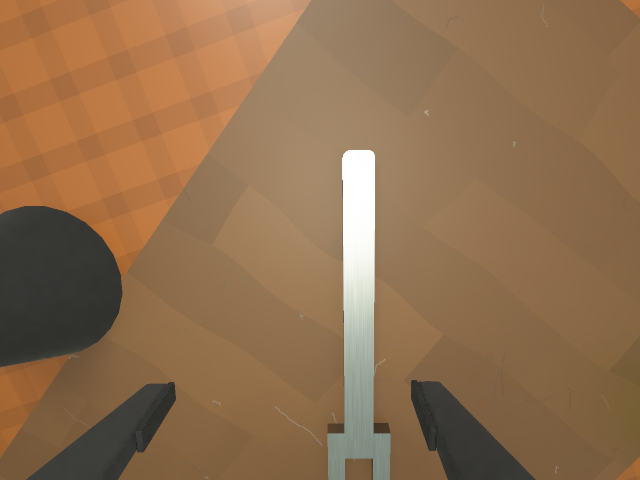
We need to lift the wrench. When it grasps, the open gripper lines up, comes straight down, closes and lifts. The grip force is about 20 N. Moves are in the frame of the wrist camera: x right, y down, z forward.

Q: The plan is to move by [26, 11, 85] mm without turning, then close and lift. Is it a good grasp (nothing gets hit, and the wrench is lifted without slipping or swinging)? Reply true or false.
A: true

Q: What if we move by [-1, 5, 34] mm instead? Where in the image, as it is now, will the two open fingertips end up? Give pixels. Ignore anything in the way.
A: [205, 370] and [386, 368]
